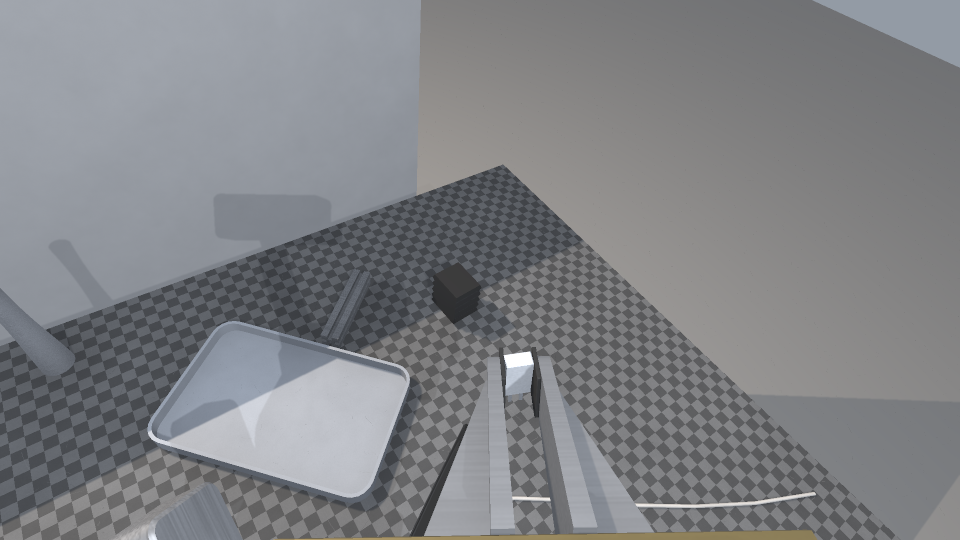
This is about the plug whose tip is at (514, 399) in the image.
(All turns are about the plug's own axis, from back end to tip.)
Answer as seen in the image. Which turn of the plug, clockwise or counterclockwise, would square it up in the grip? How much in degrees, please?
Clockwise, 9.0 degrees

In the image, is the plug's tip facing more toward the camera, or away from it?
Away
